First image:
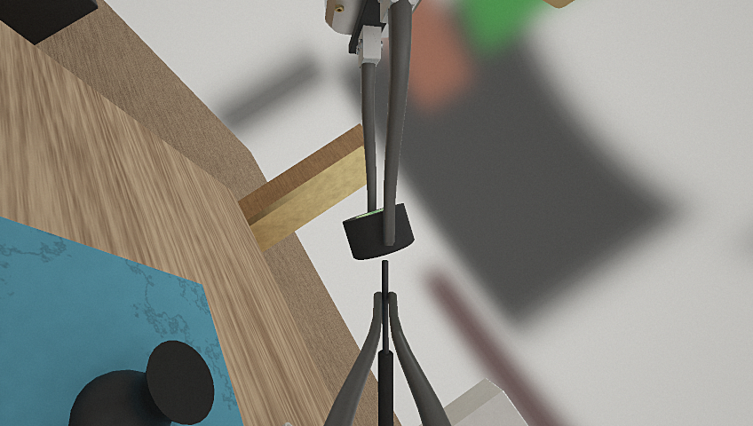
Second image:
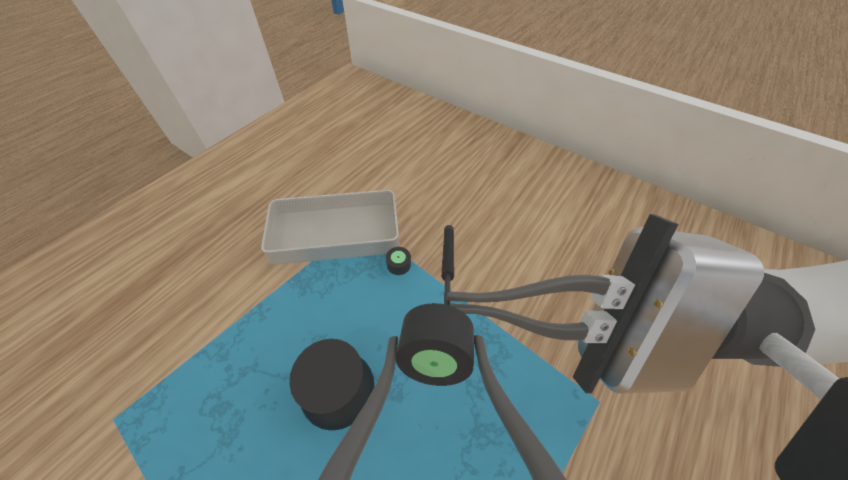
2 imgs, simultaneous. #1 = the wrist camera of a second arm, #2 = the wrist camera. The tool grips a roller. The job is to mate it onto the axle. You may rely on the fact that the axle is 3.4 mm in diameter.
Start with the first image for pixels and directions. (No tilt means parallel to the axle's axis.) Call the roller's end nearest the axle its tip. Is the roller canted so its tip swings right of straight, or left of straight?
Right
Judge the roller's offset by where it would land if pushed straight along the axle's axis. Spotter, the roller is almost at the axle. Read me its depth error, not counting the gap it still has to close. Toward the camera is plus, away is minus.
-4 mm
